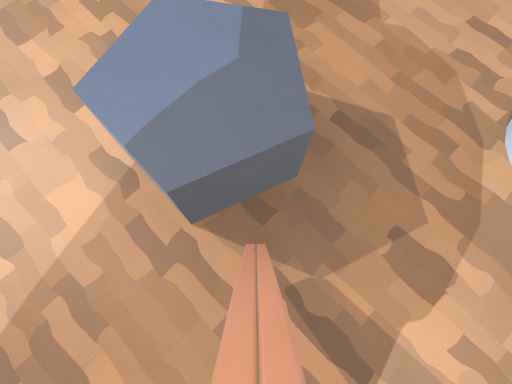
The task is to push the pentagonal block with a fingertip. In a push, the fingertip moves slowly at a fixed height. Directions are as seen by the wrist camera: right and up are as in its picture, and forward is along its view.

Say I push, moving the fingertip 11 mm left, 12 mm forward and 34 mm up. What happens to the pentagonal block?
It slides along with almost no turn.

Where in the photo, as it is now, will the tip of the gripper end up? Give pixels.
[228, 168]

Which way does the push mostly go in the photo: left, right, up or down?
up
